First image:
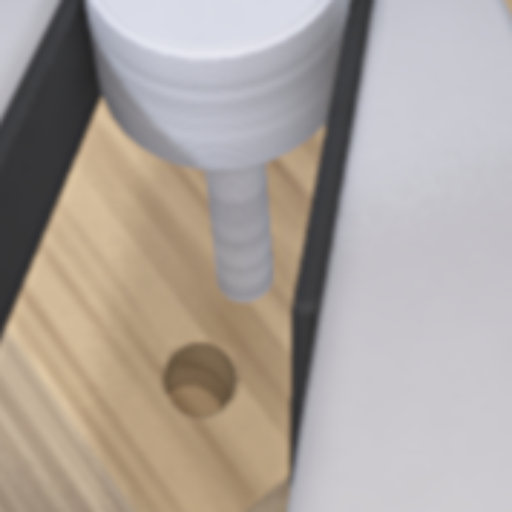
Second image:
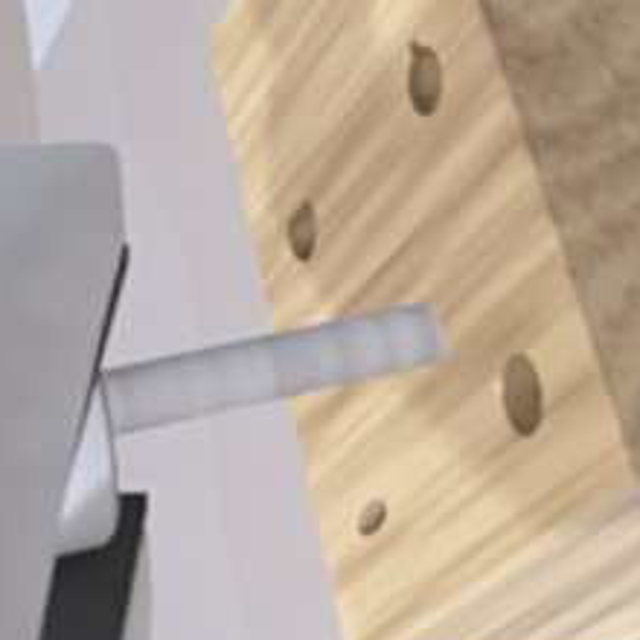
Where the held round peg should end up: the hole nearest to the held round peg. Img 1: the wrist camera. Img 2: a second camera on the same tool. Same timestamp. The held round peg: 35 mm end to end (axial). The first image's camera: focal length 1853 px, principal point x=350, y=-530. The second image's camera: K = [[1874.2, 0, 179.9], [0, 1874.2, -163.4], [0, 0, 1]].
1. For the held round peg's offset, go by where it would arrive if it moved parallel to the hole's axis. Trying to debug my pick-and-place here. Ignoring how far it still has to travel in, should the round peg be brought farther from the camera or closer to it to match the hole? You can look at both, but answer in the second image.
Closer
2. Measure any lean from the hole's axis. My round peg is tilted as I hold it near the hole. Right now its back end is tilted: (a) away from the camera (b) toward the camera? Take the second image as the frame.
a
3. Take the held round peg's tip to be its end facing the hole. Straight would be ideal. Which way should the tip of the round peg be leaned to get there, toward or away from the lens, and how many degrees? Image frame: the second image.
Away from the lens, 7.5°
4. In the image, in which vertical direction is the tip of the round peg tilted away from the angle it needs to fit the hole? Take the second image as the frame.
Up
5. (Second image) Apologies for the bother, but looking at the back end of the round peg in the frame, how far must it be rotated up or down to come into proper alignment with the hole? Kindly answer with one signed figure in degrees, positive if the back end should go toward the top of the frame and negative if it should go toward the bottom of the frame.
+8.4°
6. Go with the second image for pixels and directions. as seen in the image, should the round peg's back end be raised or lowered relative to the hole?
it should be raised.
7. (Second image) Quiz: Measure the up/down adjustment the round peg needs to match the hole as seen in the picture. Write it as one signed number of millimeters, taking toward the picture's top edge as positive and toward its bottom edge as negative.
-4.2 mm
